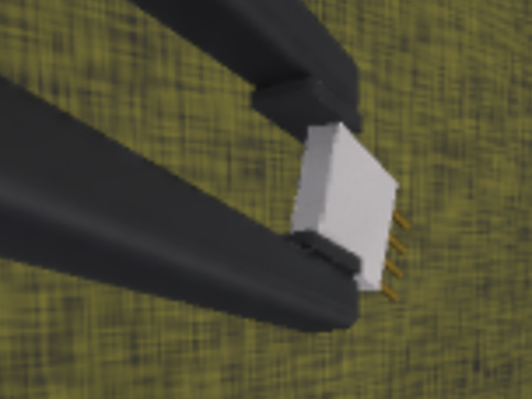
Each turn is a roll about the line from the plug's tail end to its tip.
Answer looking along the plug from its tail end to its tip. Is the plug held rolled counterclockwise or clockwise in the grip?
clockwise
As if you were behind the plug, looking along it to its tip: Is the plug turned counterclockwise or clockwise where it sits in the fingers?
clockwise
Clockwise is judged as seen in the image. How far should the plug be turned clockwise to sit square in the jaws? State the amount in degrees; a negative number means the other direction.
-7.1
